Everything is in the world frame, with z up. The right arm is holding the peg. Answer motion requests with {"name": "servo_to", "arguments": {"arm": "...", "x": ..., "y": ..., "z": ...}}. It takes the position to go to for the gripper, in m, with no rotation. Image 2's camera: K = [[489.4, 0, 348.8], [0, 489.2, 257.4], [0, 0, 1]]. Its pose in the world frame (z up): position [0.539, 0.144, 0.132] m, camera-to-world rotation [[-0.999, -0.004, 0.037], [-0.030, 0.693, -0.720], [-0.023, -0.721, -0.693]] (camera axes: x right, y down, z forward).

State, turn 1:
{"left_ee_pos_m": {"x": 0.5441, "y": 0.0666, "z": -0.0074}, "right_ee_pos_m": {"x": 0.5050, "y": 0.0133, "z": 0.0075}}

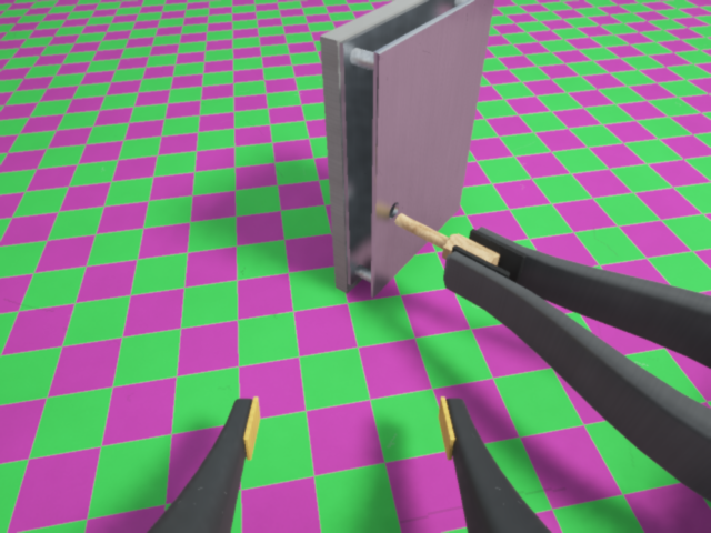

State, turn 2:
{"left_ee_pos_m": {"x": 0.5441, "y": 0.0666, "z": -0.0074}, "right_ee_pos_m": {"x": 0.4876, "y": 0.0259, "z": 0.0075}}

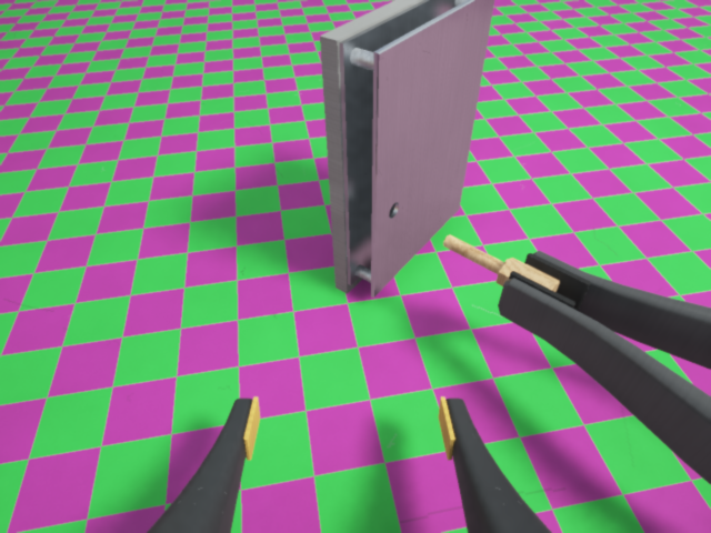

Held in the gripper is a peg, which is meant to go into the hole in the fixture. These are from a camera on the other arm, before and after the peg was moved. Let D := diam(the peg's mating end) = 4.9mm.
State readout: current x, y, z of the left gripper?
{"x": 0.5441, "y": 0.0666, "z": -0.0074}
